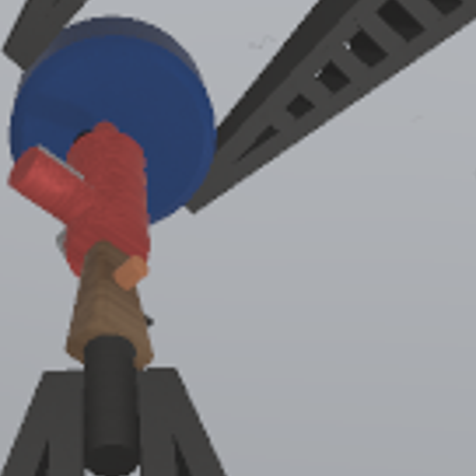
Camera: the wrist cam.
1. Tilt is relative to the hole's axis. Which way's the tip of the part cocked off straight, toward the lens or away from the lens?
Toward
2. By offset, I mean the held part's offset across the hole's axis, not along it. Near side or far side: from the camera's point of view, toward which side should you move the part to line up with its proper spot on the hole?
Far side
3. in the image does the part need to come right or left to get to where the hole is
left
